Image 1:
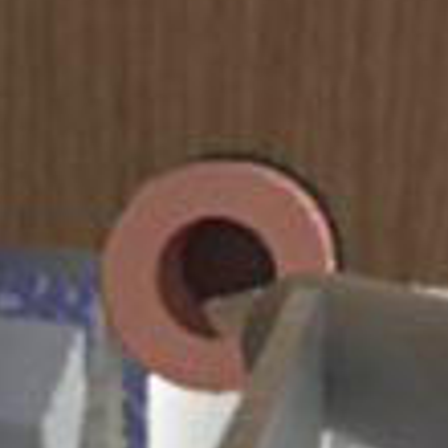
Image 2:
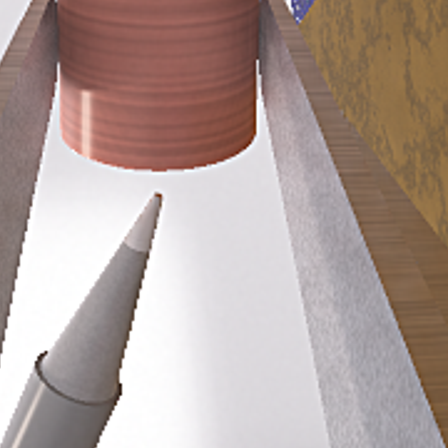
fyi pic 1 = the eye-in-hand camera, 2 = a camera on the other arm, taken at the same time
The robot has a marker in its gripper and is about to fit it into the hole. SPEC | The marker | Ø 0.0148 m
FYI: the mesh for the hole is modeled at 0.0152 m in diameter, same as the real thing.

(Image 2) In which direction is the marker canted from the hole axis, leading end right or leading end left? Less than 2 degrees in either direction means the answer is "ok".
Right
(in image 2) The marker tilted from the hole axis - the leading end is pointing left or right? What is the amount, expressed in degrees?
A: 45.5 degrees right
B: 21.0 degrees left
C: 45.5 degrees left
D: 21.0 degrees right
D
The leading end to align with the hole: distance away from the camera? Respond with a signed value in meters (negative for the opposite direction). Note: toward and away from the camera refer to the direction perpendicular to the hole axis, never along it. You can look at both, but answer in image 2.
0.0030
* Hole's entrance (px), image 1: [215, 278]
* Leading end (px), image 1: [208, 308]
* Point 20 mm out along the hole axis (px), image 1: [202, 289]
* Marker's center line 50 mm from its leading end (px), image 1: [368, 362]
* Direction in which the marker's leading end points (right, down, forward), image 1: [-0.42, 0.00, 0.91]
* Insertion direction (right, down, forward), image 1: [-0.06, 0.03, 1.00]
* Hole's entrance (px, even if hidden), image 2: [158, 131]
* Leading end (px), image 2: [158, 195]
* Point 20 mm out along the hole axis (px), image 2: [157, 250]
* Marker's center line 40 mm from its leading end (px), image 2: [68, 399]
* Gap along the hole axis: 0.0089 m
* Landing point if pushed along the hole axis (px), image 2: [159, 139]
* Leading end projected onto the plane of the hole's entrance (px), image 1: [213, 302]
